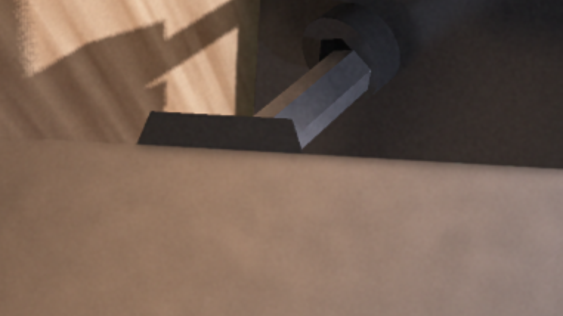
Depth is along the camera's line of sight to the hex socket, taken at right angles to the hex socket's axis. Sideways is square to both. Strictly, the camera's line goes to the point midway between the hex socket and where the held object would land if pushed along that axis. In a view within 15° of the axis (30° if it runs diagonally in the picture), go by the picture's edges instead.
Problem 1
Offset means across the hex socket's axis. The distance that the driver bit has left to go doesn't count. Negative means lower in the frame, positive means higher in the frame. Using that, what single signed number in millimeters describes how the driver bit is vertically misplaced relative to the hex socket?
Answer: -2.1 mm
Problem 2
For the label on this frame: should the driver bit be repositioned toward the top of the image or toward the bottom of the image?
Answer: Top
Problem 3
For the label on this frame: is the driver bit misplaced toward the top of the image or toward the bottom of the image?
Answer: Bottom
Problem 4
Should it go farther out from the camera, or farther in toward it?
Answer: Farther out from the camera, 1.4 mm.
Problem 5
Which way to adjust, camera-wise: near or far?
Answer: Far.
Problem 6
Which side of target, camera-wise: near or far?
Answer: Near.
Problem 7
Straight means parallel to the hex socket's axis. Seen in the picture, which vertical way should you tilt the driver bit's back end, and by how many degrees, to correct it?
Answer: Up, 1.8°
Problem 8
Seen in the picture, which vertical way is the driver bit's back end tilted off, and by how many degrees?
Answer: Down, 1.8°
